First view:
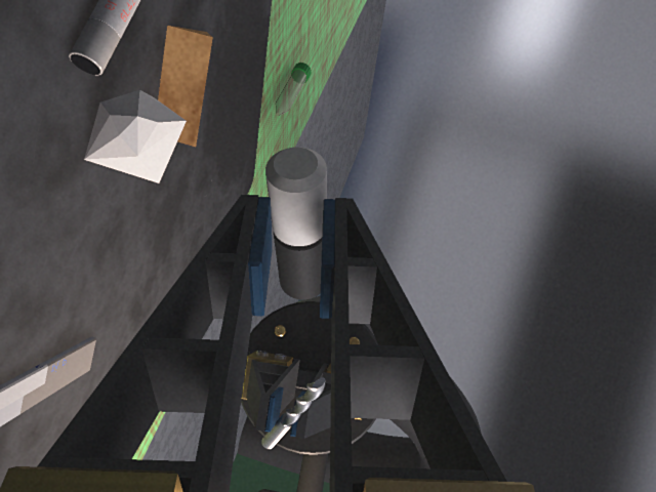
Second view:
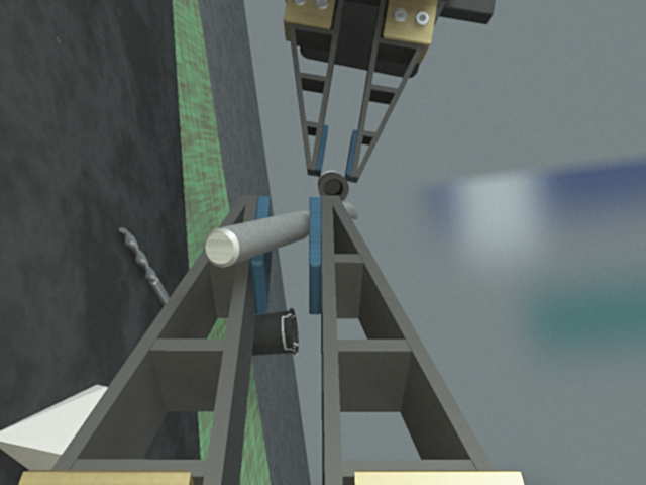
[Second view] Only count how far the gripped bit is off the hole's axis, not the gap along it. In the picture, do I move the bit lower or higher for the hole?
Move it higher in the picture.
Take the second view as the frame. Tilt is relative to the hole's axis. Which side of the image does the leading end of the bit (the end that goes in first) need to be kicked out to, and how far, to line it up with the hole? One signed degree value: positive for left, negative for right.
18°
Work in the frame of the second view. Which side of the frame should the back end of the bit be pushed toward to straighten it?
Right
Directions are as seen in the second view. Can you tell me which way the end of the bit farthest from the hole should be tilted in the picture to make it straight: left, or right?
Right
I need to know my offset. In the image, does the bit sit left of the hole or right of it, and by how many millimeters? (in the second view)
Right of it, 2.0 mm
